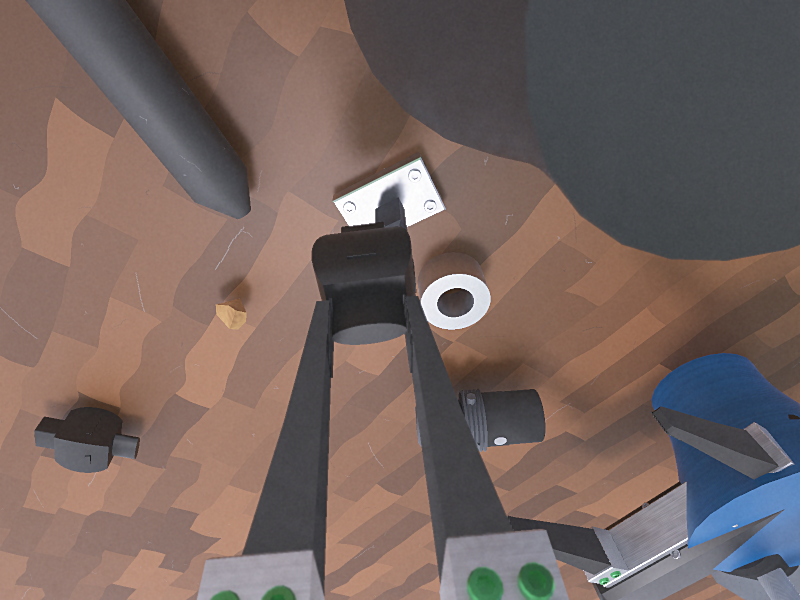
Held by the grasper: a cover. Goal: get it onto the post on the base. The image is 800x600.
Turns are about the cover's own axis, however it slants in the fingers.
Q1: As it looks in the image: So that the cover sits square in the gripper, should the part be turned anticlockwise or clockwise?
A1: Clockwise
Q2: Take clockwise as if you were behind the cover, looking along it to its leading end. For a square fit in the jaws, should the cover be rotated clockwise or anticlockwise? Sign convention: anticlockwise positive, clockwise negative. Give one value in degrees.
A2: -5
